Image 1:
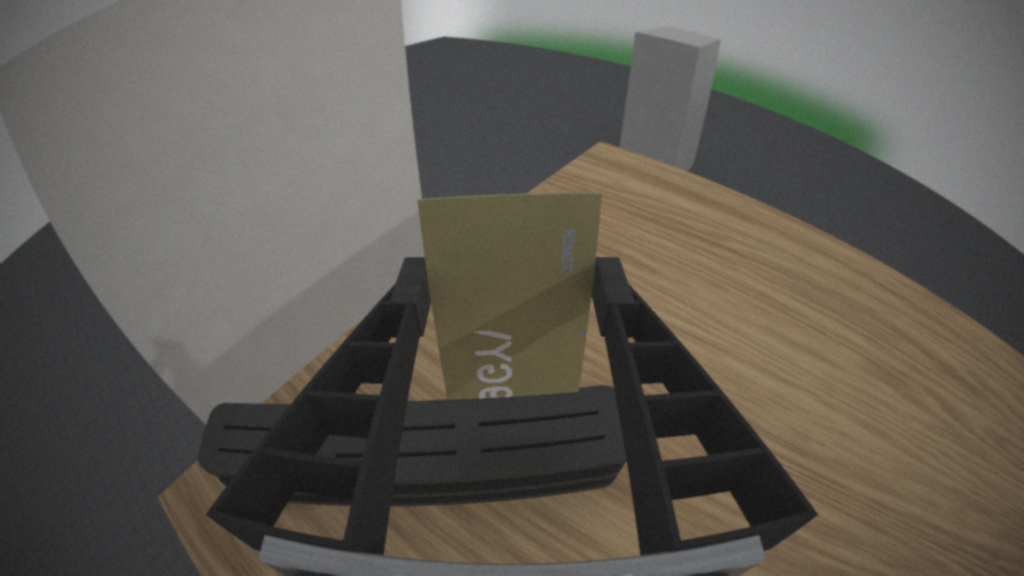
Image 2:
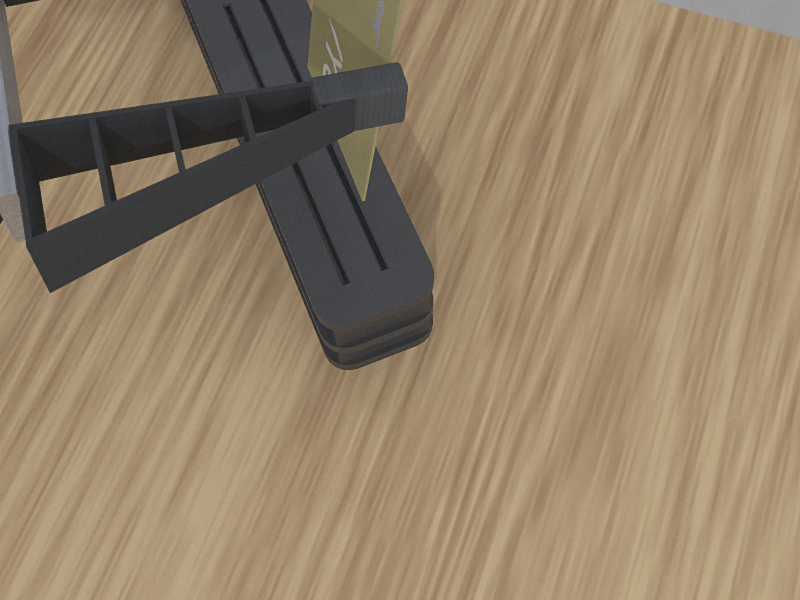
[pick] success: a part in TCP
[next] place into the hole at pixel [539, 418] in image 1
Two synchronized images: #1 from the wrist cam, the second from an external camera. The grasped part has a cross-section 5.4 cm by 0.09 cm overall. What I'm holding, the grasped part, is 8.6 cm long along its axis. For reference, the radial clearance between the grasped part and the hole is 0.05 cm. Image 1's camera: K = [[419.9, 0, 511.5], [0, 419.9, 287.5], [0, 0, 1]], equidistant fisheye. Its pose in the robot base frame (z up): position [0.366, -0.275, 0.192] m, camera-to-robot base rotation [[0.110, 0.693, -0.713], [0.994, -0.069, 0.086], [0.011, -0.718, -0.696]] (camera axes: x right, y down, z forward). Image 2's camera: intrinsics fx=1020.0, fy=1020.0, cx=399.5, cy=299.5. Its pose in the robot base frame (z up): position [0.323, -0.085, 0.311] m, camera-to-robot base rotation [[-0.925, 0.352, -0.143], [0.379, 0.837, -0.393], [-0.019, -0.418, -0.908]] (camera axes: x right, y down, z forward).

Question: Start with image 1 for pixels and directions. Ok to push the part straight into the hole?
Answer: Not yet. Tilt the part's back end 2 deg to the right and 10 deg nearer to the camera, pivoting on its tip. Twist it 2 deg anticlockwise, as seen from its back end. Shift the part 12 mm to the right and 2 mm further from the camera. Then guide it straight in.

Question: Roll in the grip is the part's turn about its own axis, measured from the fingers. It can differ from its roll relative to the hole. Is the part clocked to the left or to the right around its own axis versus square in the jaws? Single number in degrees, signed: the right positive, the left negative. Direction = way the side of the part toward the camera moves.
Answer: +4
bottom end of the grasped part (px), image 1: [513, 396]
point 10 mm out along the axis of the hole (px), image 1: [541, 407]
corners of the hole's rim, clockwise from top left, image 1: [480, 422], [596, 409], [597, 413], [480, 425]
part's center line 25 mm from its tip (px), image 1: [512, 351]
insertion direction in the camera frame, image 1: [-0.01, 0.72, 0.70]
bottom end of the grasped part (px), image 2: [335, 131]
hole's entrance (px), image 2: [353, 199]
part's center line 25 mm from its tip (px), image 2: [342, 78]
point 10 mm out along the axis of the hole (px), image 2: [351, 183]
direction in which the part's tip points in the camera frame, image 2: [-0.14, 0.47, 0.87]
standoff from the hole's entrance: 22 mm
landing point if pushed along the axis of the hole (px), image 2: [340, 169]
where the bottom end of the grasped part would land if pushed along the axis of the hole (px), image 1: [512, 421]
